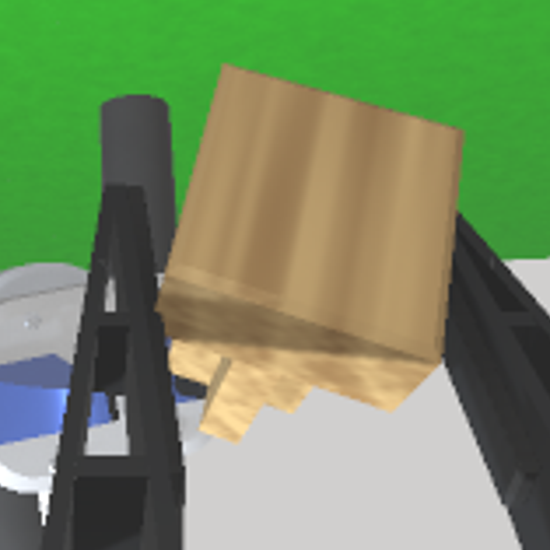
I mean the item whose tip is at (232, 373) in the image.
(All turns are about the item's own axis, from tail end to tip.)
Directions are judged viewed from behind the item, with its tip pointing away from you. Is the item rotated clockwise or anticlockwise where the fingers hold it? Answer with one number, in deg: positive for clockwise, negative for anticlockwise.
19
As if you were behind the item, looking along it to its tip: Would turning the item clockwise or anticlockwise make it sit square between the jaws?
Anticlockwise
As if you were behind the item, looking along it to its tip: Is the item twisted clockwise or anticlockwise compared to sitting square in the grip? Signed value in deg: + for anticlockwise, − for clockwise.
-19
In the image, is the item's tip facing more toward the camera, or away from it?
Away
